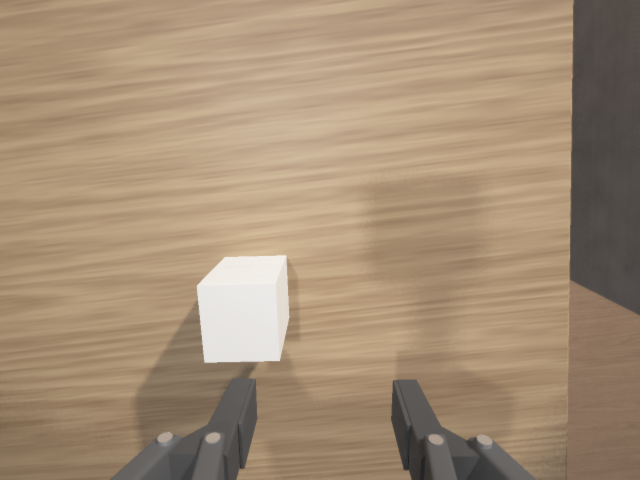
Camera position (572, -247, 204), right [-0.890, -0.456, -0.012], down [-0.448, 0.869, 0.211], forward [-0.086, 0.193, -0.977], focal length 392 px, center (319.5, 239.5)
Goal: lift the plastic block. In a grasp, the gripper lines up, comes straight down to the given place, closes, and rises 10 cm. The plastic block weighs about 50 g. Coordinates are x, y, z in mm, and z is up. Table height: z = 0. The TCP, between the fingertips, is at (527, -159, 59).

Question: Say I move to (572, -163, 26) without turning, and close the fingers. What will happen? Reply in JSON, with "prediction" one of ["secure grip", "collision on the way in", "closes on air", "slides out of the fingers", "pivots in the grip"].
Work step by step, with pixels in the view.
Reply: Open fingertips: (189, 311) and (304, 312)
Their height above the table: 26 mm
Way in: clear.
The fingers overlap it by 22 mm from their tips.
Width at the pads: 32 mm
Once gripped, the pads press on it head-on.
Weight: about 50 g
Center of mass: (249, 303), 3 mm horizontally from the middle of where it's gripped
The pads can hold that.
Answer: {"prediction": "secure grip"}
